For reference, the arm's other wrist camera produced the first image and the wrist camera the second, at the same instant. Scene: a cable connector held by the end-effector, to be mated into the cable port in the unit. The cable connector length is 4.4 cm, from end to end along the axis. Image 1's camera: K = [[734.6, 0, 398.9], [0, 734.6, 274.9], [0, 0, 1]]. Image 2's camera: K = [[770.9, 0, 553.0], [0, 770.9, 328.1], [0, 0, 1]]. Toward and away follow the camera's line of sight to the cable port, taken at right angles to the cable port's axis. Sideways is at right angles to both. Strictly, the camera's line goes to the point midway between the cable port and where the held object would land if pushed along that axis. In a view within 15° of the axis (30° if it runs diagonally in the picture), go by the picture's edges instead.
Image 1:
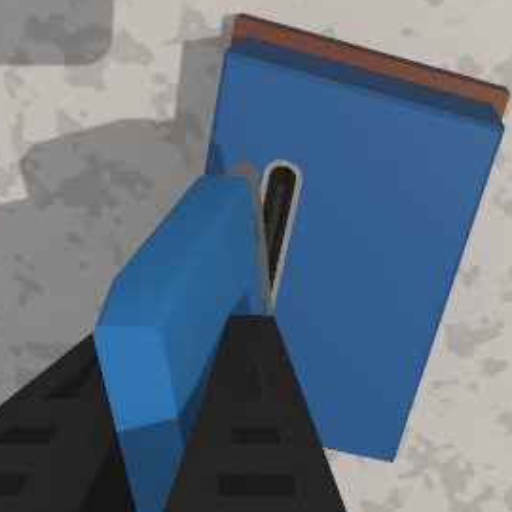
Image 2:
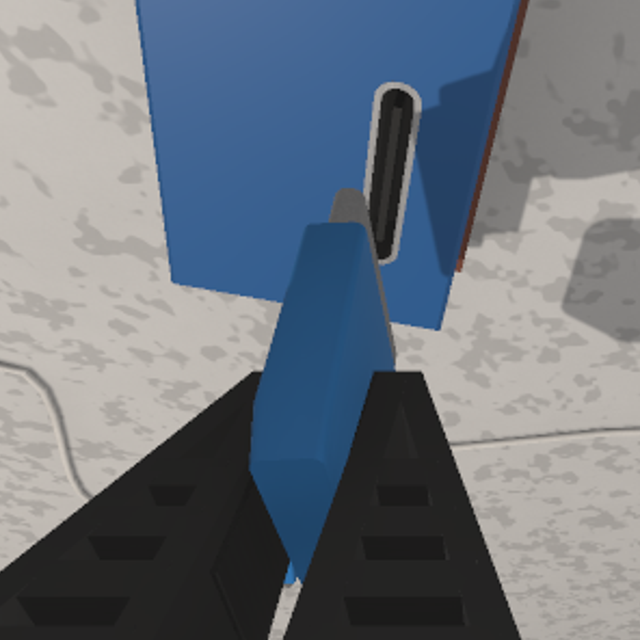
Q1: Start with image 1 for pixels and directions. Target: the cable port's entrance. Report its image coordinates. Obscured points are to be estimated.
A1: x=267, y=252

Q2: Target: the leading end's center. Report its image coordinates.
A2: x=255, y=259

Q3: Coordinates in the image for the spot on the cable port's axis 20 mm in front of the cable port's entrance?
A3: x=245, y=302

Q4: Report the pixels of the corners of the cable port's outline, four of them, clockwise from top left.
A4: x=271, y=164, x=298, y=171, x=262, y=331, x=238, y=325

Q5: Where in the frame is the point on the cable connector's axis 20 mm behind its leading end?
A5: x=219, y=329

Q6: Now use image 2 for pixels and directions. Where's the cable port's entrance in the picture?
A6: x=386, y=182

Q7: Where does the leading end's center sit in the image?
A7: x=368, y=282

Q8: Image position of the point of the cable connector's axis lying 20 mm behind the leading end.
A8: x=351, y=383

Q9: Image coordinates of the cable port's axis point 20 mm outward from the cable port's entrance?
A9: x=365, y=272

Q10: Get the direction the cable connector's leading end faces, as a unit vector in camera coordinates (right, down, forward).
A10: [-0.07, -0.68, 0.73]

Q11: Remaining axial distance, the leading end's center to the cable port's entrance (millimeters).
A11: 16.1 mm

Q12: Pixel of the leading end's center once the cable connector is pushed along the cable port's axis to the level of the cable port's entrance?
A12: x=384, y=211

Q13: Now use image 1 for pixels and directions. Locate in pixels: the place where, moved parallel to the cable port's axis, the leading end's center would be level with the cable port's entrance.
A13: x=271, y=222

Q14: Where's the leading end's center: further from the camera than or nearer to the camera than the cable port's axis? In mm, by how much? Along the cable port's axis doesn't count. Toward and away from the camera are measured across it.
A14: Nearer, 5.6 mm

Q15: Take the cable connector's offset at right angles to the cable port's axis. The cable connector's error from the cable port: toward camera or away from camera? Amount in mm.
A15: Toward camera, 5.6 mm.

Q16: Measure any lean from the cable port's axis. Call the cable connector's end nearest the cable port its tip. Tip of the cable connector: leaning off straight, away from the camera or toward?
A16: Toward

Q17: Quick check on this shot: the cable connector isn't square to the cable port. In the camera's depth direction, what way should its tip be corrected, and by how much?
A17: Away from the camera, 6°

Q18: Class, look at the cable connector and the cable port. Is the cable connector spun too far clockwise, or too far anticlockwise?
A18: anticlockwise

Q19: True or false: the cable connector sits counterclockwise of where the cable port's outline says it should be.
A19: True.

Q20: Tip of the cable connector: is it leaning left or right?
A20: Right.

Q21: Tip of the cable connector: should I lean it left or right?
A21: Left.
